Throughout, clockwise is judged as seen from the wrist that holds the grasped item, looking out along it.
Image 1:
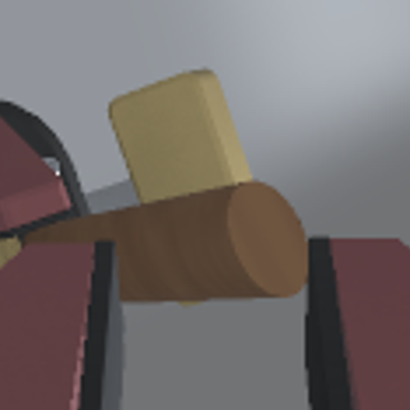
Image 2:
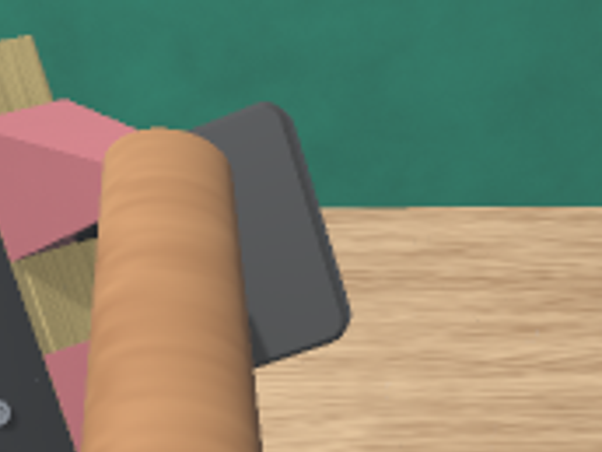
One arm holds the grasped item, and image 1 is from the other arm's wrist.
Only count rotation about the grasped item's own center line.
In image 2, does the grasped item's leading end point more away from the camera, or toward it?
Away

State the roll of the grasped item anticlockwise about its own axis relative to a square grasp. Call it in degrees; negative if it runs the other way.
-10

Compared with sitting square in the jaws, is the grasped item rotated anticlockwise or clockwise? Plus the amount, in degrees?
Clockwise, 10 degrees
